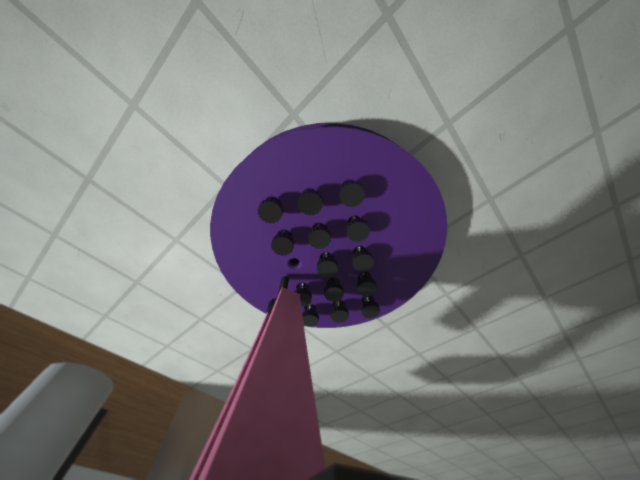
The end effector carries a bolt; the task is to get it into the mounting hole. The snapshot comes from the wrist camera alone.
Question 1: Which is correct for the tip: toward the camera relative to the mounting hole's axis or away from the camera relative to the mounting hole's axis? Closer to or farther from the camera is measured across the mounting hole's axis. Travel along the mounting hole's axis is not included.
away
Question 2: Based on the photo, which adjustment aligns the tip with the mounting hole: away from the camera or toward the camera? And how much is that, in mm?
toward, 11.3 mm
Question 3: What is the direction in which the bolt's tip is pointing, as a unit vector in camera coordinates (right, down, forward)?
[0.02, -0.51, 0.86]
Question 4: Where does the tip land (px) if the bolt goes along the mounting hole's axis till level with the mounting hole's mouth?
(285, 276)
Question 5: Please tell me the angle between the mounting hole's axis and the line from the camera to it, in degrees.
38°
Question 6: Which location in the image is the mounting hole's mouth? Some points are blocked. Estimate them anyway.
(294, 263)
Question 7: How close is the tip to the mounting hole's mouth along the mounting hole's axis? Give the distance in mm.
2.1 mm
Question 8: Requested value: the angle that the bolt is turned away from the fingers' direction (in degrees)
2°
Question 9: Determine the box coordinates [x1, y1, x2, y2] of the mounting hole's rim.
[289, 259, 299, 267]
